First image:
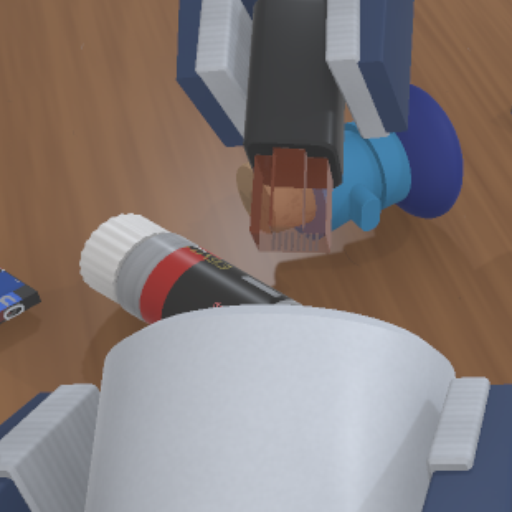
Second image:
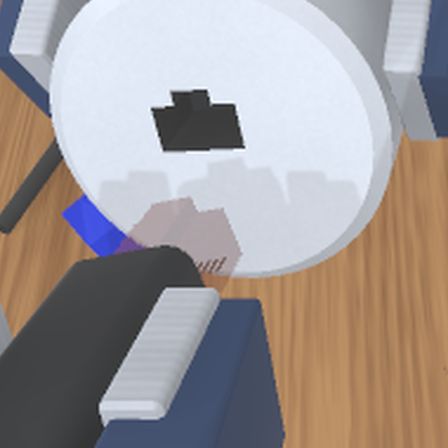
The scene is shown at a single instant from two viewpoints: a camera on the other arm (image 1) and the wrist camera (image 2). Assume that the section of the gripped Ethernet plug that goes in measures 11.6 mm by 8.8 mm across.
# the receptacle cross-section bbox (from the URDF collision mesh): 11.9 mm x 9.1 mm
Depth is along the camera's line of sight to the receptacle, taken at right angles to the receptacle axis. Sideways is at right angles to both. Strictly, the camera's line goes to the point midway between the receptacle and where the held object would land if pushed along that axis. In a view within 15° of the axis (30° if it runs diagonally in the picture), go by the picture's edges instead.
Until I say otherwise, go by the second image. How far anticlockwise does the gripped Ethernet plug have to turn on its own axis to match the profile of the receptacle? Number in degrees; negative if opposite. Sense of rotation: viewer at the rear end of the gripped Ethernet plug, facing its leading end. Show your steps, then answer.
Across its leading end, its midline runs from [175, 207] to [203, 267]
Matched to the receptacle, that would run from [181, 206] to [197, 268]
So it's rolled about 9° anticlockwise
=> -9
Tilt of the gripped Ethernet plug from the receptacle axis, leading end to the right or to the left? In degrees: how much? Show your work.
Leading end at [189, 238]
30 mm back along its center line: [98, 382]
If it were straight, that would be at [103, 386]
The difference has a component of 6.4 px to the left
At about 10.44 px/mm, that's 6.4 / 10.44 = 0.6 mm
Its rear end leans asin(0.6 / 30) = 1° that way, so its leading end points to the right
=> 1° right
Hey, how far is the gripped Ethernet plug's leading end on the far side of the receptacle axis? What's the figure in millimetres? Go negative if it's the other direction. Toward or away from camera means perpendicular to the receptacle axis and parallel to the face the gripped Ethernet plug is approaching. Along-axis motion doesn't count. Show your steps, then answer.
The second image: leading end at [189, 238], receptacle at [198, 128]
The first image: leading end at [291, 243], receptacle at [305, 360]
Let g be the gap along the axis, d the offset away from the second image's camera, and s the offset to the right in the second image
s ≈ 6.4 mm
In the second image it looks 12.0 mm out along the axis: 0.5 g + 0.86 d - 0.03 s = 12.0
In the first image it looks 19.5 mm out along the axis: 0.93 g - 0.2 d - 0.32 s = 19.5
Solving: g = 23.3 mm, d = 0.6 mm
=> 0.6
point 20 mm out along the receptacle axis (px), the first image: [309, 244]
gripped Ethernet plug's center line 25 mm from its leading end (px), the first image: [297, 119]
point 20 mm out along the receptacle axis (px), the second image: [152, 194]
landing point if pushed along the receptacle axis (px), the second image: [237, 156]
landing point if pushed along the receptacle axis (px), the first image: [285, 373]
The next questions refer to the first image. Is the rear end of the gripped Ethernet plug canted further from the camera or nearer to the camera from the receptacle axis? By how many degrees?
1° nearer
